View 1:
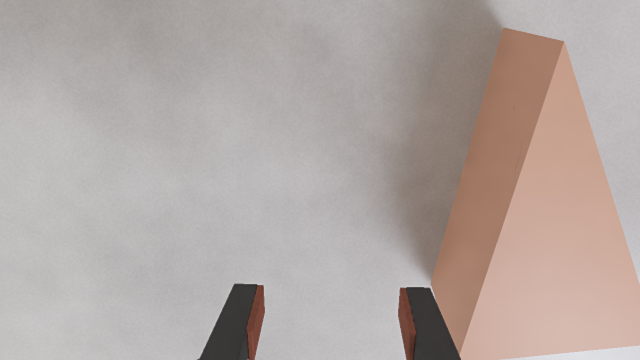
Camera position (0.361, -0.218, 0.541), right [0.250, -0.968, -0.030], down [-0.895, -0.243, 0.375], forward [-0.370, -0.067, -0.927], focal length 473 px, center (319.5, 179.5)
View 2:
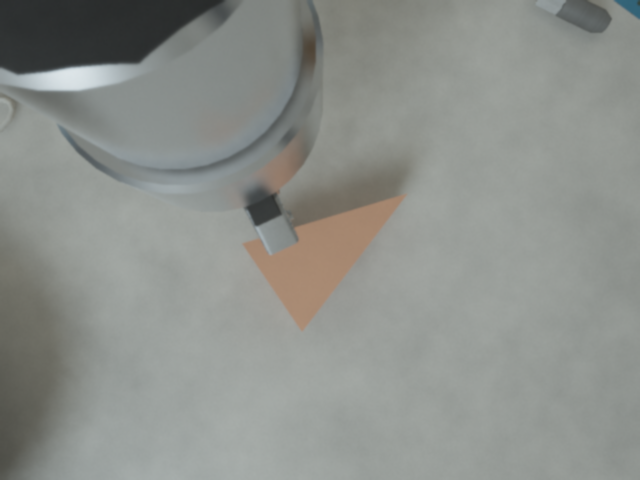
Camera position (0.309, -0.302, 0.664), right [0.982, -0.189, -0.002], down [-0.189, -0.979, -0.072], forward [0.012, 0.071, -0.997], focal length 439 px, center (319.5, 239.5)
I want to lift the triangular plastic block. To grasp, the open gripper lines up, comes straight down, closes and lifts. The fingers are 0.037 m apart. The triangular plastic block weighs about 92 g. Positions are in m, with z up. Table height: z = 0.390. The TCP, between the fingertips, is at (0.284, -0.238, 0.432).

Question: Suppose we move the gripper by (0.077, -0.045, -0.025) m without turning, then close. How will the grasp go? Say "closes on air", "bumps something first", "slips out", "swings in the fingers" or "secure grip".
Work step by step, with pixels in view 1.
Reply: Open fingertips: (496, 54) and (634, 55)
Their height above the table: 0.017 m
Way in: clear.
The fingers overlap it by 0.024 m from their tips.
Width at the pads: 0.005 m
Once gripped, the pads press on it about 20° from head-on.
Weight: about 92 g
Center of mass: (528, 231), 0.053 m horizontally from the middle of where it's gripped
The pads can hold that.
Answer: secure grip

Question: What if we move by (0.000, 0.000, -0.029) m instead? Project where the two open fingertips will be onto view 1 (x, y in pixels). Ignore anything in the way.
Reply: (276, 244) and (387, 246)

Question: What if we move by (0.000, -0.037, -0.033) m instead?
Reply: (381, 264) and (489, 266)
